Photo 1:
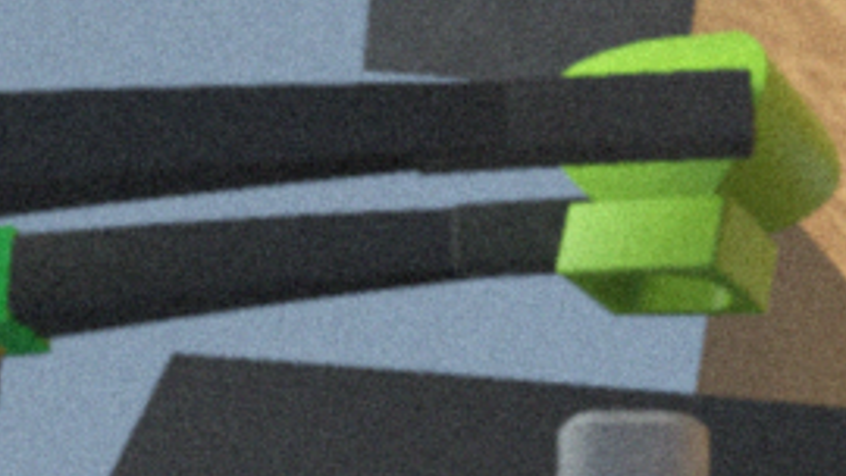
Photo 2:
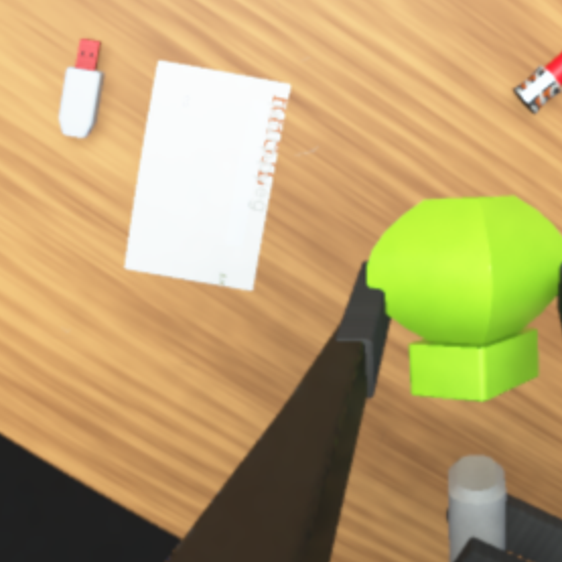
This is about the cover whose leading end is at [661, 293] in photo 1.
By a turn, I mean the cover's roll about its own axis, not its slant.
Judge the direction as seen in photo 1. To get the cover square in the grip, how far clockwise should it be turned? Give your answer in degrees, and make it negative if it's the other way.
28.3
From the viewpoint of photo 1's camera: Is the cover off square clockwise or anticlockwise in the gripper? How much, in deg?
Anticlockwise, 28.3 deg
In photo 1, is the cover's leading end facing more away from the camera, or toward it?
Toward
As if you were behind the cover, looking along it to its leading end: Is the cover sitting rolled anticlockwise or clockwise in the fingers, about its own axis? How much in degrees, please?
Clockwise, 28.3 deg
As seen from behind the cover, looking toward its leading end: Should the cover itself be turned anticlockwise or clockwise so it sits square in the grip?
Anticlockwise
